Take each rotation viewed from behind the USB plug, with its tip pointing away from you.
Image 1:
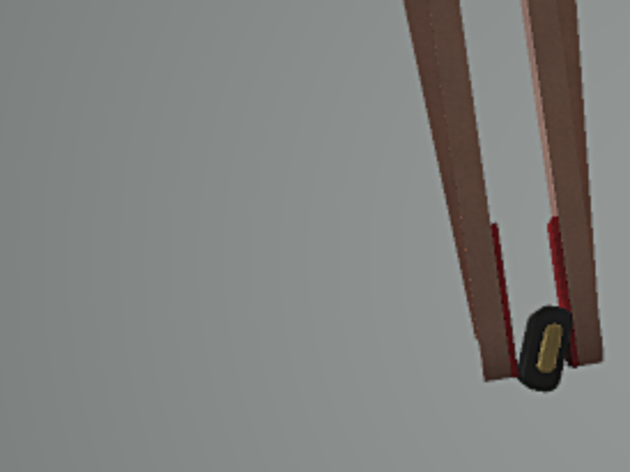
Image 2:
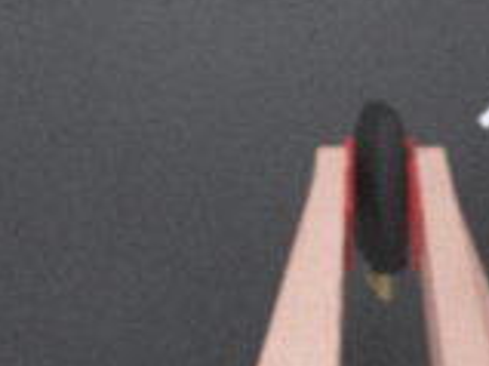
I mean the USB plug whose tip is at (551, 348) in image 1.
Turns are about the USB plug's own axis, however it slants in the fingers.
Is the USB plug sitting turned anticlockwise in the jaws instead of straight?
yes
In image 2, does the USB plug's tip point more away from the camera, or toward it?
away
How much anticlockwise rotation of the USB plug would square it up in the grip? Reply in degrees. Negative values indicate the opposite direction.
-20
